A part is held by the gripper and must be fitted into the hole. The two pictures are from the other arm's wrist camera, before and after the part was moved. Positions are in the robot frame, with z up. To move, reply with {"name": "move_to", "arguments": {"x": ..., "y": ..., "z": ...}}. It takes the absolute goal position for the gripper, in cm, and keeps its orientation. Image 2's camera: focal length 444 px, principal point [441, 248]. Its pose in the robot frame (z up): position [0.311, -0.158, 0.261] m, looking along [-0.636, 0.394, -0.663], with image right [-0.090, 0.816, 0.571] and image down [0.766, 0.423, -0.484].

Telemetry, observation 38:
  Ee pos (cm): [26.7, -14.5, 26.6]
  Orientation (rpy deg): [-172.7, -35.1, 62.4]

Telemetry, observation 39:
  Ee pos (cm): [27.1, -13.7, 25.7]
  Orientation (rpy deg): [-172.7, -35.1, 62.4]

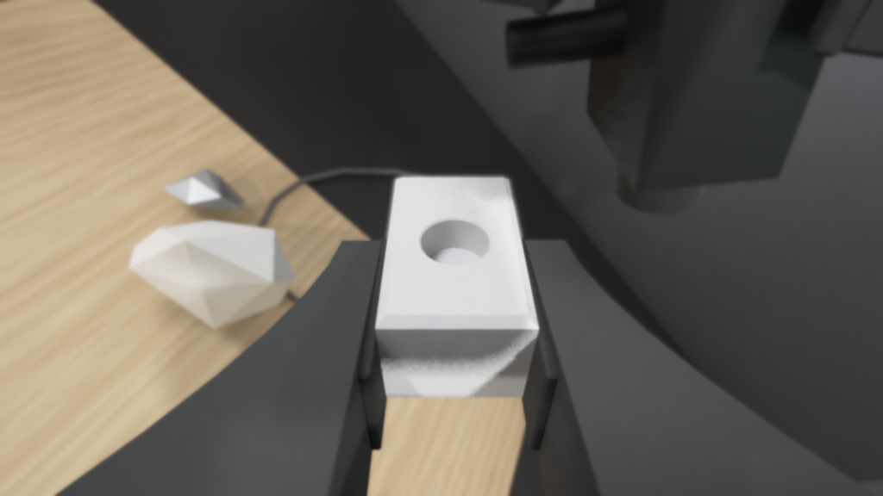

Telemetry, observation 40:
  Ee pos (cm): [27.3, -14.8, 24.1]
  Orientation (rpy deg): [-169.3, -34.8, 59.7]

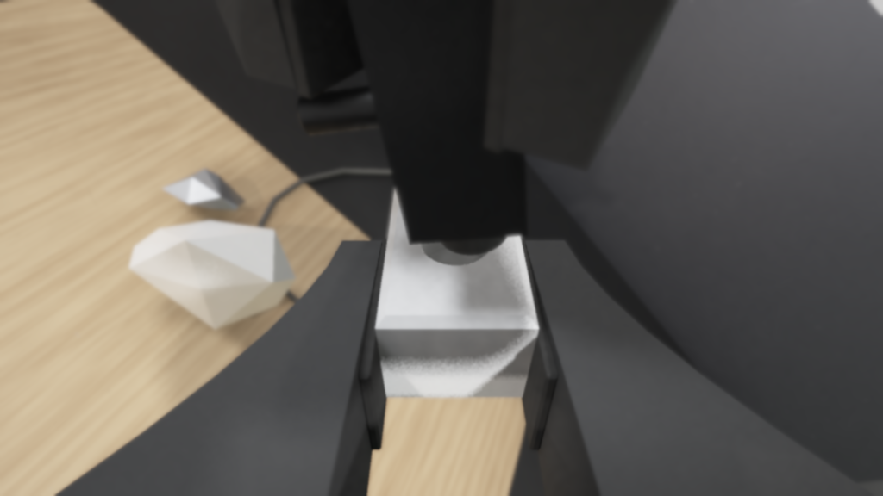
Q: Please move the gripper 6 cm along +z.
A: {"name": "move_to", "arguments": {"x": 27.3, "y": -14.8, "z": 30.1}}
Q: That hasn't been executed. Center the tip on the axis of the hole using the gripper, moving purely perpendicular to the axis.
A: {"name": "move_to", "arguments": {"x": 26.6, "y": -15.0, "z": 23.9}}
